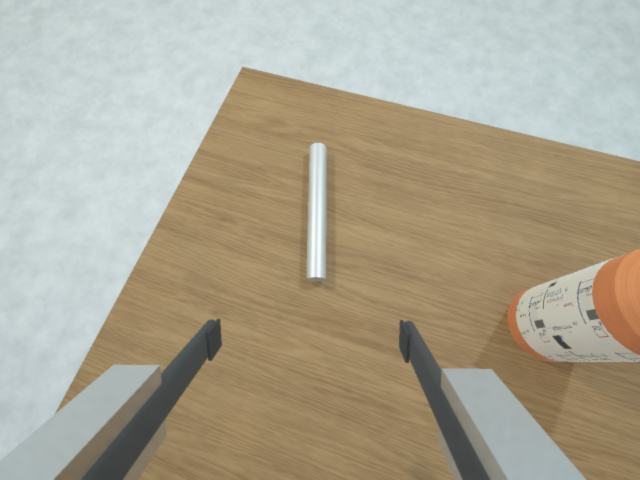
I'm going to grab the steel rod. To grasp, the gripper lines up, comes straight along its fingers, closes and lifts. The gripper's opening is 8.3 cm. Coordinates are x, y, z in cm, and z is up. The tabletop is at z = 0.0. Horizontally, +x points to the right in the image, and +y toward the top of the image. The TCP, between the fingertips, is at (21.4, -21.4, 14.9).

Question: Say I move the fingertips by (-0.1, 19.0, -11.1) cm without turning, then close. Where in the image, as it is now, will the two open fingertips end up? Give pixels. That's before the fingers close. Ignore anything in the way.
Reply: (275, 140) and (360, 139)

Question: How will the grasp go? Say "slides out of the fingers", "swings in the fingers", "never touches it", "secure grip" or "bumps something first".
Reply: never touches it

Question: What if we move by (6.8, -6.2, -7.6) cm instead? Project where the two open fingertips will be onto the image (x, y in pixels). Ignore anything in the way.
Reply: (358, 446) and (495, 449)

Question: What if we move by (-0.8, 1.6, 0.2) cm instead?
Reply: (206, 296) and (379, 297)
